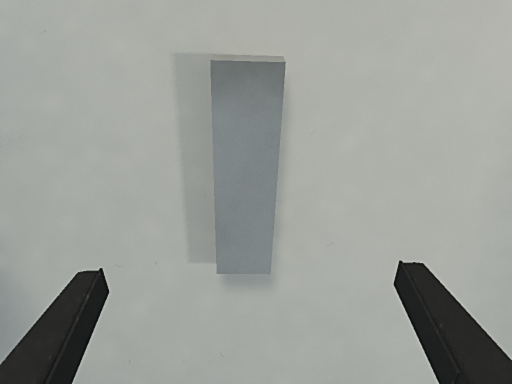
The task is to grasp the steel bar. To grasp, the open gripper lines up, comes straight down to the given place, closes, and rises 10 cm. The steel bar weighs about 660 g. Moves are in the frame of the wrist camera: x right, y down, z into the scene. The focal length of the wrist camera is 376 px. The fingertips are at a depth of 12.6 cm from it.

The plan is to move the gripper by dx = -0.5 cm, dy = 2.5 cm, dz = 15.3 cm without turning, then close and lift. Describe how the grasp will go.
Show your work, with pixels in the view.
Open fingertips: (181, 265) and (312, 261)
Their height above the table: 0.5 cm
Way in: clear.
The fingers overlap it by 1.0 cm from their tips.
Width at the pads: 3.8 cm
Once gripped, the pads press on it head-on.
Weight: about 660 g
Center of mass: (245, 179), 7.2 cm horizontally from the middle of where it's gripped
That's more twist than the pads can resist.
Answer: It swings in the fingers, since they grip too far from its center of mass.

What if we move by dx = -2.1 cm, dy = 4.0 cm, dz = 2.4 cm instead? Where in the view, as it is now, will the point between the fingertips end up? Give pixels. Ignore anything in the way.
(199, 362)

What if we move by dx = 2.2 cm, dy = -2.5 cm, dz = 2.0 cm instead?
(308, 199)
